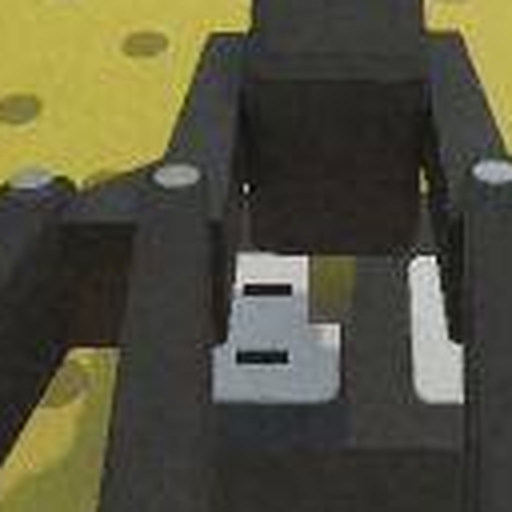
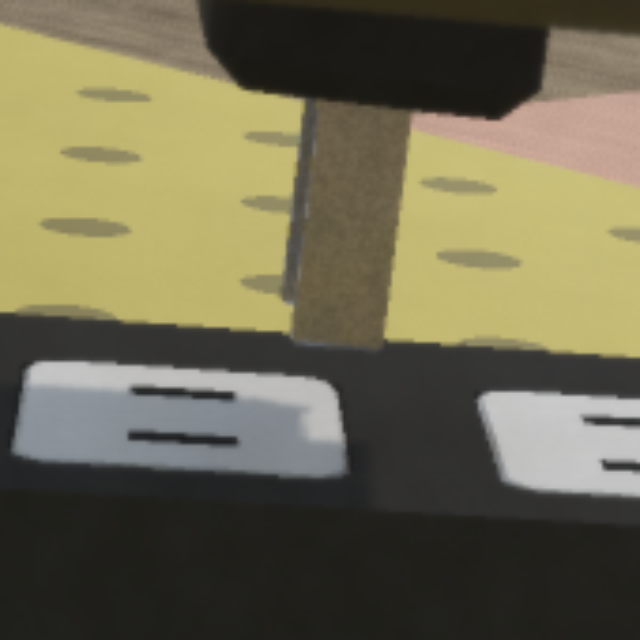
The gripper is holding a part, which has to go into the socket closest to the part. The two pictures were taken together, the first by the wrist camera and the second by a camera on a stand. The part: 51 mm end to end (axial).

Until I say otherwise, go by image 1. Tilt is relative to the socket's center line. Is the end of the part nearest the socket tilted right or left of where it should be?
left
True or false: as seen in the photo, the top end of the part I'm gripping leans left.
False
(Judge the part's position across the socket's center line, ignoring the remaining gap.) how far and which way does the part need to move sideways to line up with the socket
9.6 mm left
